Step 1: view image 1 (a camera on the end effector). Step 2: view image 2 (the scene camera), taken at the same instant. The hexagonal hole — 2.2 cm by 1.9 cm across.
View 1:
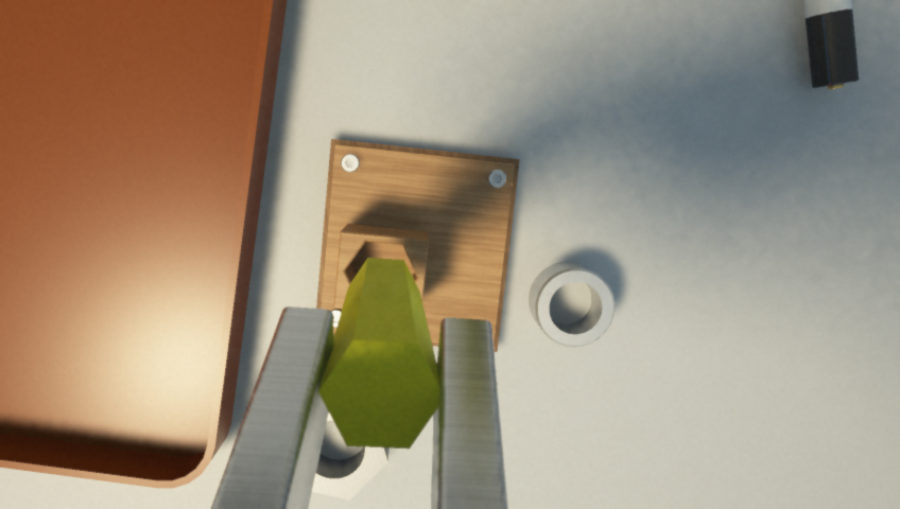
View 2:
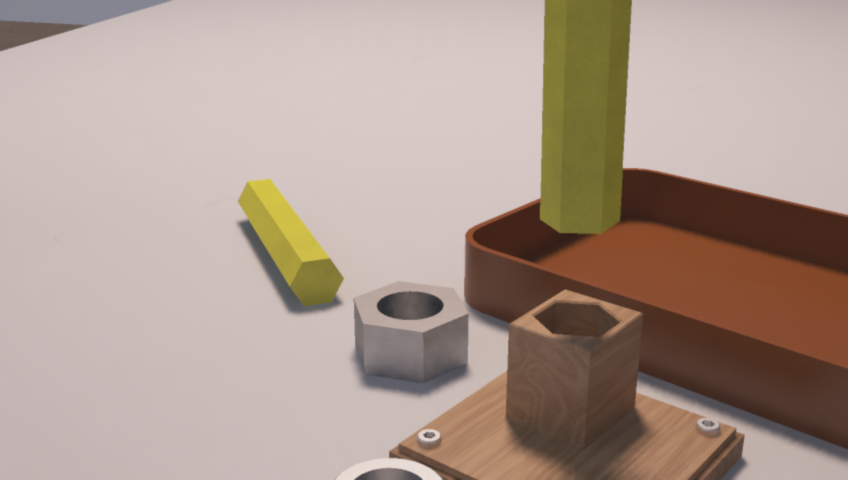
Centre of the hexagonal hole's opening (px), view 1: (381, 274)
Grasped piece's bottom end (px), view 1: (384, 289)
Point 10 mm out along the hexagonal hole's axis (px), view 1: (379, 279)
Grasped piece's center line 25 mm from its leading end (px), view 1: (383, 307)
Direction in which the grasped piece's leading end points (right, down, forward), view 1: [-0.08, -0.13, 0.99]
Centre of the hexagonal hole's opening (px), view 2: (576, 317)
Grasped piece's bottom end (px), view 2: (579, 219)
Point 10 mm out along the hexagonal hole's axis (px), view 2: (579, 281)
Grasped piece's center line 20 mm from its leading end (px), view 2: (582, 141)
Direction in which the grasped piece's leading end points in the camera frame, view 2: [0.02, 0.92, 0.40]
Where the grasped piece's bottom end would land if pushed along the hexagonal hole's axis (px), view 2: (573, 320)
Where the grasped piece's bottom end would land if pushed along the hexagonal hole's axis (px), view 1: (387, 274)
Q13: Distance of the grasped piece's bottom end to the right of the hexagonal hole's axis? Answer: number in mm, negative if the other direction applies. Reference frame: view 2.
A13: -0.7
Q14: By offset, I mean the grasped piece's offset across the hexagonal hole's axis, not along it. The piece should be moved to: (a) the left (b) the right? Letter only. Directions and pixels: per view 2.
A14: b
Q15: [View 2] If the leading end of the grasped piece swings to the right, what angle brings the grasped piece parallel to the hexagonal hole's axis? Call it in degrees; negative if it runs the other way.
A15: -1
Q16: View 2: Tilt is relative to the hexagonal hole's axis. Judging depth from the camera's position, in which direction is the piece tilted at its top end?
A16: Toward the camera's position
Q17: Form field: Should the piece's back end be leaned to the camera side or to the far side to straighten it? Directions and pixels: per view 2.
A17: The back end should be leaned 2° to the far side.
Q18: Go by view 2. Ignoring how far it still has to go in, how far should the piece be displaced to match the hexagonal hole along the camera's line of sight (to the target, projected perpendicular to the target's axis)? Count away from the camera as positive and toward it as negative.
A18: +1.9 mm
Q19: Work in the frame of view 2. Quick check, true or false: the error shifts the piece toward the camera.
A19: True
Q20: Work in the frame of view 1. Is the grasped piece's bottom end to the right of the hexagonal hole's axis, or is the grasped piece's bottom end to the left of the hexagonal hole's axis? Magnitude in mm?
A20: 2.0 mm right
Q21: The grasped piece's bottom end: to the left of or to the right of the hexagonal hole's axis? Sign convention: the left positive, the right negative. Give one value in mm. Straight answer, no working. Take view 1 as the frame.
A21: -2.0
